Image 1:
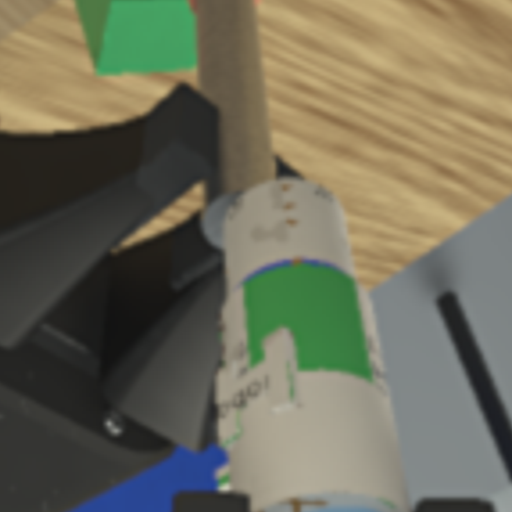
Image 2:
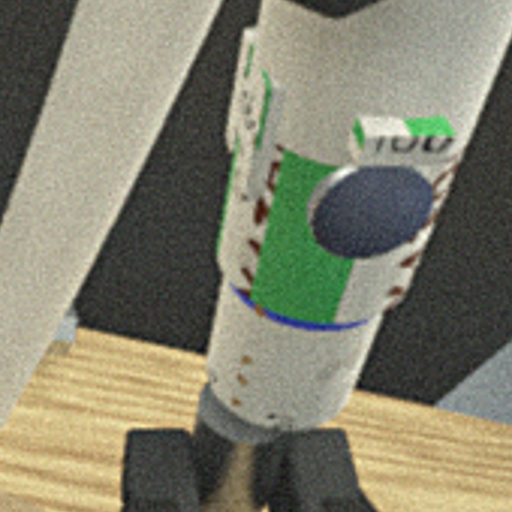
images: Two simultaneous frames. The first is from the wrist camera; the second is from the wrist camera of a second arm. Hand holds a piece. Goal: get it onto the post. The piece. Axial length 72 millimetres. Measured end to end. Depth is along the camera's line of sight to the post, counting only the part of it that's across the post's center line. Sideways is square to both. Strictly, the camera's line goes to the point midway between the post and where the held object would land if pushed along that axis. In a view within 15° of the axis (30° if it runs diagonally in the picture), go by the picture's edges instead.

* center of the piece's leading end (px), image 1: (283, 225)
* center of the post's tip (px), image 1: (241, 222)
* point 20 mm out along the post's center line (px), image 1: (248, 311)
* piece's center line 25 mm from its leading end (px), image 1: (297, 341)
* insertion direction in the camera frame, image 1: [0.03, -0.78, 0.63]
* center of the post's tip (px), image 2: (245, 406)
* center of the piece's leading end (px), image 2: (277, 376)
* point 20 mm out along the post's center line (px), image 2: (273, 294)
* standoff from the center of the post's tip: 1.0 mm
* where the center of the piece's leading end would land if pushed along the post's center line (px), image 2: (275, 381)
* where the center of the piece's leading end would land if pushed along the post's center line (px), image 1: (282, 221)

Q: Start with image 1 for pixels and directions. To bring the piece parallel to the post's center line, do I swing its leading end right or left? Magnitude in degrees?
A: 0°

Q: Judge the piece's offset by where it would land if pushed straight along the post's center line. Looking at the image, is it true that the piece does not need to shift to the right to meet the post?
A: Yes

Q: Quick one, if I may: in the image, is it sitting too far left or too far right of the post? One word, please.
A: right

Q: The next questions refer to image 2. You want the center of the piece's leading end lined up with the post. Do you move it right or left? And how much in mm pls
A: left, 3.0 mm

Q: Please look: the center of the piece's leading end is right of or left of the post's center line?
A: right

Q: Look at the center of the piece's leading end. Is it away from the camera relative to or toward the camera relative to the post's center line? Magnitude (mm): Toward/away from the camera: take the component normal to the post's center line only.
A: away, 5.9 mm

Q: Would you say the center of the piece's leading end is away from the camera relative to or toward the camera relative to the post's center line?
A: away
